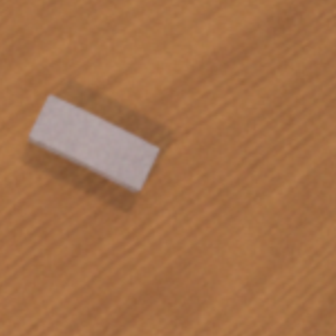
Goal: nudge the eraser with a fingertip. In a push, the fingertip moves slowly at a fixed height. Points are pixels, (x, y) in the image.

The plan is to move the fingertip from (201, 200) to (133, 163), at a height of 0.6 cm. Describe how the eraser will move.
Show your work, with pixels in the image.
In the image, it goes mostly left.
The center of mass is at (93, 143).
The push's line passes through the center of mass.
Pushing left, through the center of mass, slides it with almost no turn.
Answer: It slides along with almost no turn.
